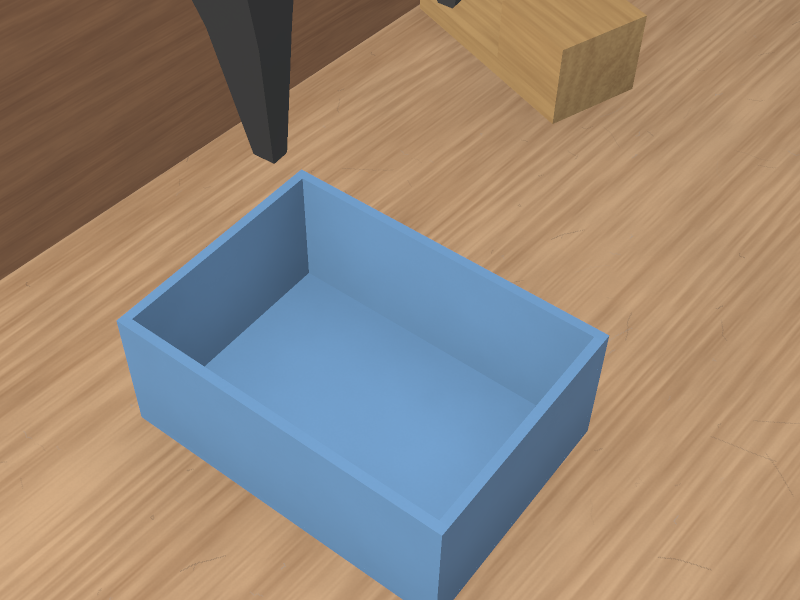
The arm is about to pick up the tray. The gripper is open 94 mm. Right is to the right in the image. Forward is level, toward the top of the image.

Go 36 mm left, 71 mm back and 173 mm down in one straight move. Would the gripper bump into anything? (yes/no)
yes
